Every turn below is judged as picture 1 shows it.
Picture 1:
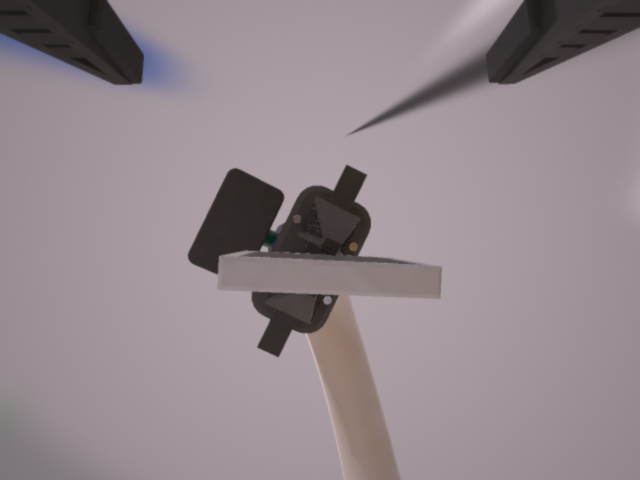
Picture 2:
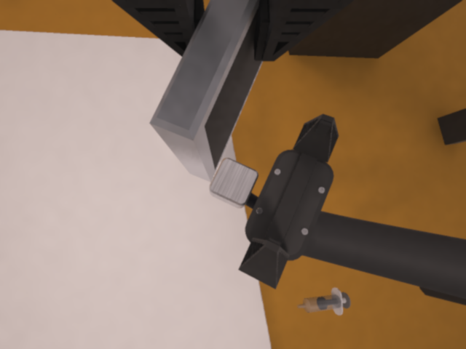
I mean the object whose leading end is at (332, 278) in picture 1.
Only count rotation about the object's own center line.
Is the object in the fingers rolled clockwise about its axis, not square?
no
